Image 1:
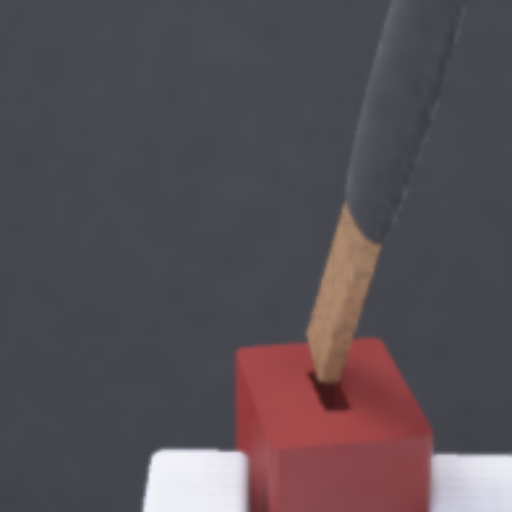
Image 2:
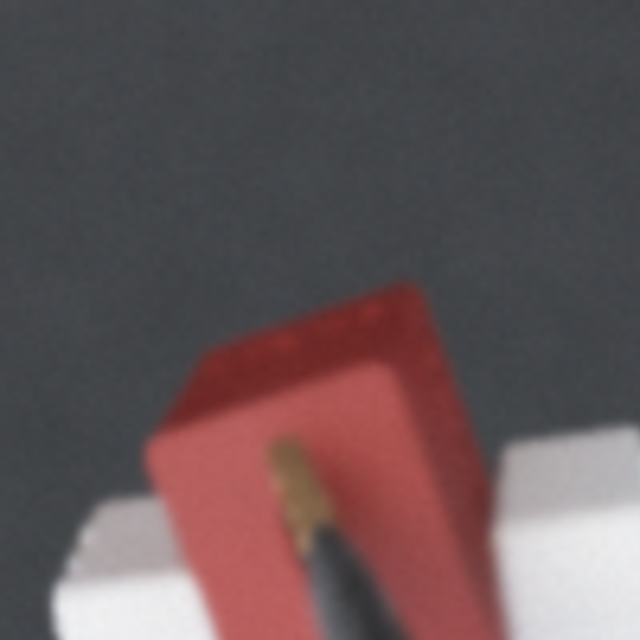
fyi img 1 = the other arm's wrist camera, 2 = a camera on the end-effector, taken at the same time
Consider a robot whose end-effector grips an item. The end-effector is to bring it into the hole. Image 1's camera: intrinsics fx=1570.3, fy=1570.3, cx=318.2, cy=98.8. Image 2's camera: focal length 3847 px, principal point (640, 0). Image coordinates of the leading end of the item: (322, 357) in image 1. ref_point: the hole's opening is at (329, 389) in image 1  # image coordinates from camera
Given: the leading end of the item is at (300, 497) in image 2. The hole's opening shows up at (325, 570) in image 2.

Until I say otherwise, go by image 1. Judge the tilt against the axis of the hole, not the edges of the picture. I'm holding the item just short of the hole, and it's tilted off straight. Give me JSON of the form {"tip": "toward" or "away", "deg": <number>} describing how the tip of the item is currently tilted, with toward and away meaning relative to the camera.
{"tip": "away", "deg": 9.9}
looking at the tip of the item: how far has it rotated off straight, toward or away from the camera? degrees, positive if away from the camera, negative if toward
+9.9°
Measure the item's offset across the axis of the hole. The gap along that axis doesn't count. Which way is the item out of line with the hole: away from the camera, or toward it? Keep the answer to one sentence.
It is out of line away from the camera.
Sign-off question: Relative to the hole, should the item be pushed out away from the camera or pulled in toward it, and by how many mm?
In toward the camera, 4.0 mm
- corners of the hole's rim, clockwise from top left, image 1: (307, 370), (333, 368), (352, 409), (325, 411)
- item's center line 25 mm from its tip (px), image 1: (399, 98)
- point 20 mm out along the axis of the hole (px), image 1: (334, 157)
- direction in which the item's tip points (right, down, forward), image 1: [-0.24, 0.87, 0.44]
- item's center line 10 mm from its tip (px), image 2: (334, 574)
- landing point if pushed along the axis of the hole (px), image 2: (302, 492)
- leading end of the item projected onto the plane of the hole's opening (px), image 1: (322, 367)
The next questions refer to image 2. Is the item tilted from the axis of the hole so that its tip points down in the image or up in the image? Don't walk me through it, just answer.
up
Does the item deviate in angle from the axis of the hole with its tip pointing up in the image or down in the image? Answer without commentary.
up
